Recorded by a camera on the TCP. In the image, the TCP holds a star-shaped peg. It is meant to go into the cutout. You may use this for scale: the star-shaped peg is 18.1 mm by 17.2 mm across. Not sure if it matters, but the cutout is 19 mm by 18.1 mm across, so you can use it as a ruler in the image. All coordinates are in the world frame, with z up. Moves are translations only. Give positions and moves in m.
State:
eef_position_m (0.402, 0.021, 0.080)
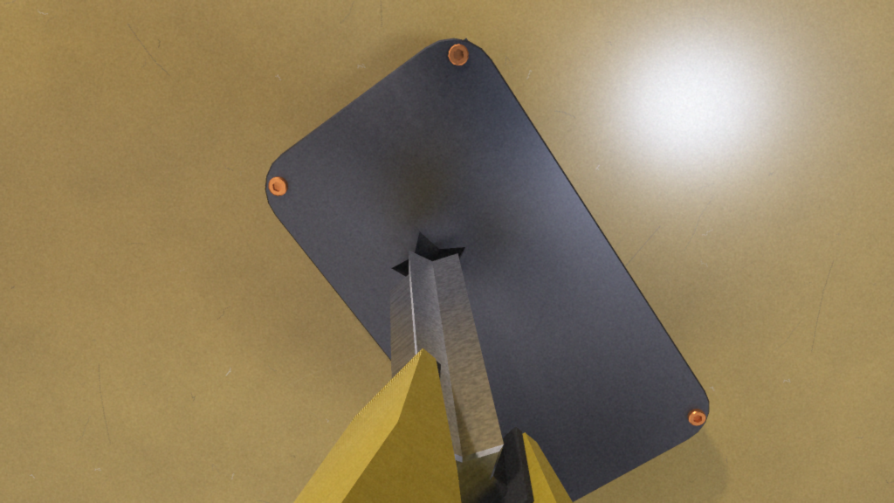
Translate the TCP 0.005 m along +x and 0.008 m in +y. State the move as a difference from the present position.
(0.005, 0.008, 0.000)
